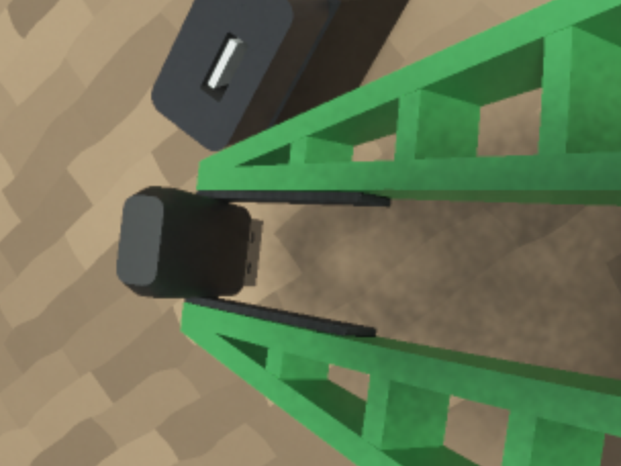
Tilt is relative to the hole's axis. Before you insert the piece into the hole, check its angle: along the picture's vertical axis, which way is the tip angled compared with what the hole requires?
Down
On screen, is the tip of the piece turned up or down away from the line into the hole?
down
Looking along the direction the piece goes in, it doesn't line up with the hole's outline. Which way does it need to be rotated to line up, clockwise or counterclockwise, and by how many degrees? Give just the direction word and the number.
clockwise 32
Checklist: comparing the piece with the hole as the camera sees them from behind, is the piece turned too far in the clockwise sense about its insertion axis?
No
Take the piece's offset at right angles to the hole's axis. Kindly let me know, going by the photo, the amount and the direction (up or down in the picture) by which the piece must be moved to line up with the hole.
Up, 32.1 mm
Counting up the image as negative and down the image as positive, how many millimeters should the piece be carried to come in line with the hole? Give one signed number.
-32.1 mm
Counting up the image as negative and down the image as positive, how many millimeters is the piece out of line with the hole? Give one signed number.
+32.1 mm
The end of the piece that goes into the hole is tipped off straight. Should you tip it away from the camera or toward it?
toward
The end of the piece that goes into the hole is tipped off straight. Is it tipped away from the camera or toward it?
away
